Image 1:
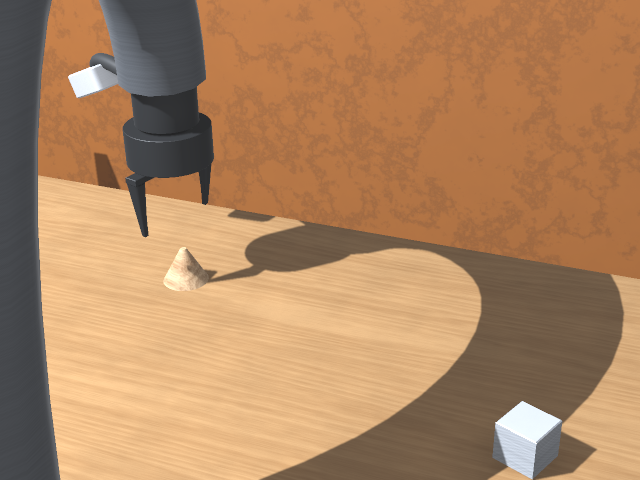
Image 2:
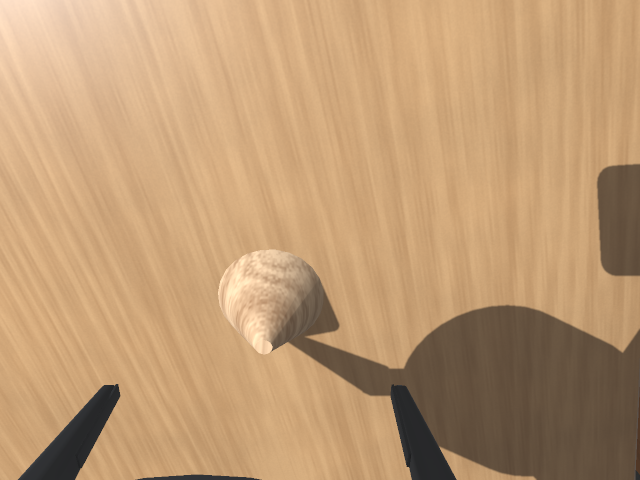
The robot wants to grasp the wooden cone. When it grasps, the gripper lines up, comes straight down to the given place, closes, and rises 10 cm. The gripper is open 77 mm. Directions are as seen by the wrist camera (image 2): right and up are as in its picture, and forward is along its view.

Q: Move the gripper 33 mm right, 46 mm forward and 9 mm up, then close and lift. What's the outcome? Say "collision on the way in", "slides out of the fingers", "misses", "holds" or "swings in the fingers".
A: collision on the way in

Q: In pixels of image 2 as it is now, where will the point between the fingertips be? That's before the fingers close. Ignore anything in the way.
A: [358, 328]

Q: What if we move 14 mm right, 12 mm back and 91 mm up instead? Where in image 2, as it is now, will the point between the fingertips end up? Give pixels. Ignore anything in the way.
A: [303, 53]

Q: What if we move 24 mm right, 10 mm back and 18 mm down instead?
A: [344, 469]

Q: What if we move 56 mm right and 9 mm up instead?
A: [451, 357]

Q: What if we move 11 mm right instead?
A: [294, 389]

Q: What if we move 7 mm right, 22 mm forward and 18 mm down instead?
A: [285, 421]
